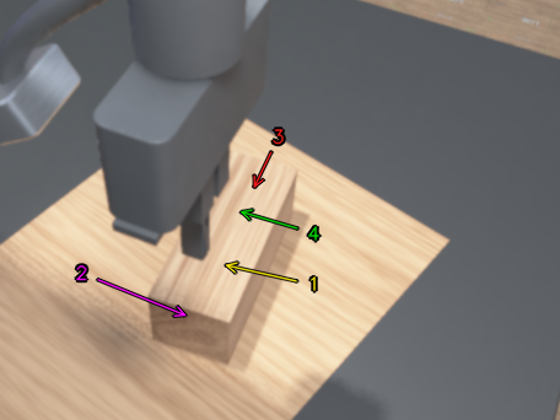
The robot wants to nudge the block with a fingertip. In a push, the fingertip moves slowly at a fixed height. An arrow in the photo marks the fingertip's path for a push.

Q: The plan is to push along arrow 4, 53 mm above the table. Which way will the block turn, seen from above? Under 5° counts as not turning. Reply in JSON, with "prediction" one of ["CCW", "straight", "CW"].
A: {"prediction": "CCW"}
